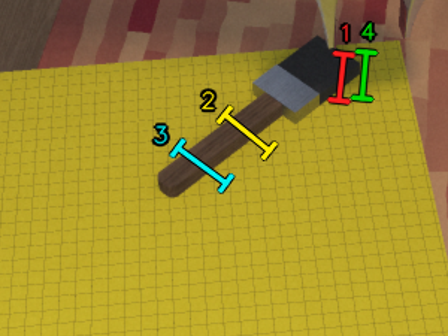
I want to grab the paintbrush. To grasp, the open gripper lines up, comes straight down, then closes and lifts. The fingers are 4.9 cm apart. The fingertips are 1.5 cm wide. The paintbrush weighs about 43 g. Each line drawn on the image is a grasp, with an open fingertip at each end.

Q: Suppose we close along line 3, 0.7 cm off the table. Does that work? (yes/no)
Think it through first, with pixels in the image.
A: Open fingertips: (177, 148) and (226, 183)
Way in: clear.
The fingers overlap it by 0.5 cm from their tips.
Width at the pads: 1.7 cm
Once gripped, the pads press on it head-on.
Weight: about 43 g
Center of mass: (272, 104), 7.6 cm horizontally from the middle of where it's gripped
The pads can hold that.
Answer: yes
